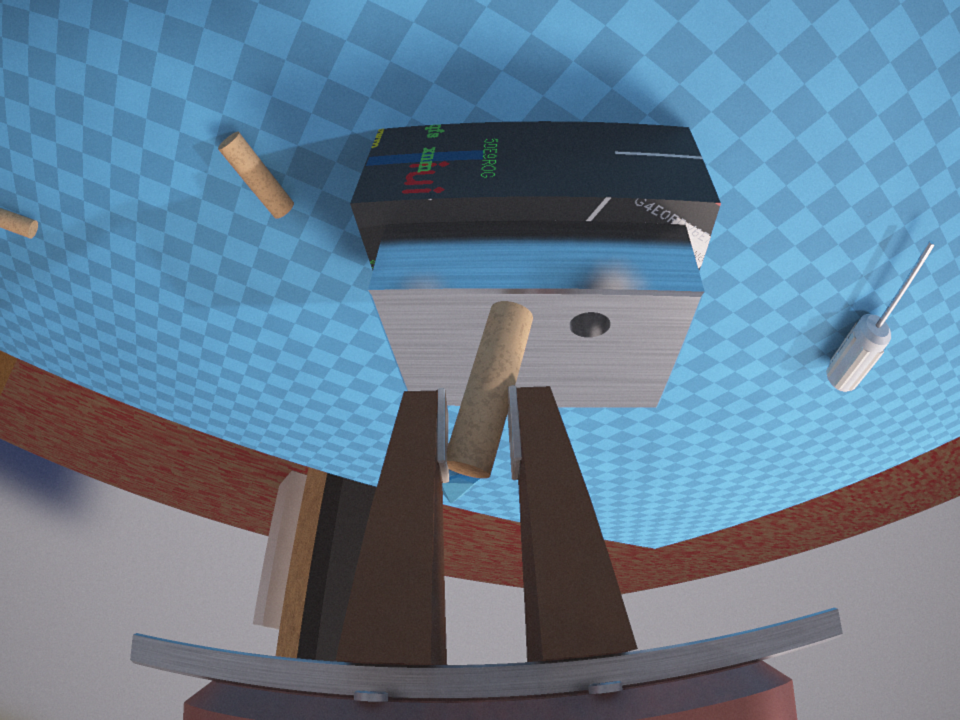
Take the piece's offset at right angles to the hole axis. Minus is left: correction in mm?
19.7 mm
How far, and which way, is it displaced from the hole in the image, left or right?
19.7 mm left
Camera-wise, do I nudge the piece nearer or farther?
farther
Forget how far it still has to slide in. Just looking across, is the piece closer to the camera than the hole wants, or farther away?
closer
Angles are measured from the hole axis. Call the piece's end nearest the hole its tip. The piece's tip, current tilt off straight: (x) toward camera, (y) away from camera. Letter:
x
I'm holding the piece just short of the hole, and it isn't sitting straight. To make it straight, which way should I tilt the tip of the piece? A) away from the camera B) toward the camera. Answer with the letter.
A
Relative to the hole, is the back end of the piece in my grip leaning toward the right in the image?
No
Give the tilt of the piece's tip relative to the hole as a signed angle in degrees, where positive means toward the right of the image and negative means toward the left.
+12.5°
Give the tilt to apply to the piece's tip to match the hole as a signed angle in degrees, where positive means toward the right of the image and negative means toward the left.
-12.5°
